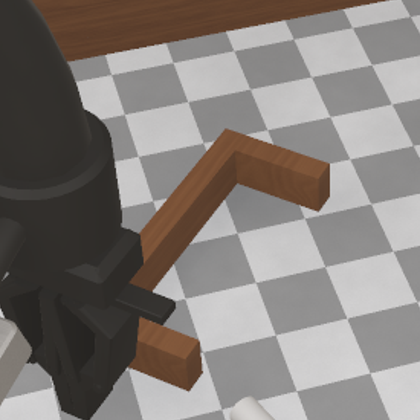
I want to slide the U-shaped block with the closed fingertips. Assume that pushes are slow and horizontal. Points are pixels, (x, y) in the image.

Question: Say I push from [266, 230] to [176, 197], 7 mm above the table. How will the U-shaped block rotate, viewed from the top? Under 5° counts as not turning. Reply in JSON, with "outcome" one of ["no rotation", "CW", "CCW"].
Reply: {"outcome": "CCW"}
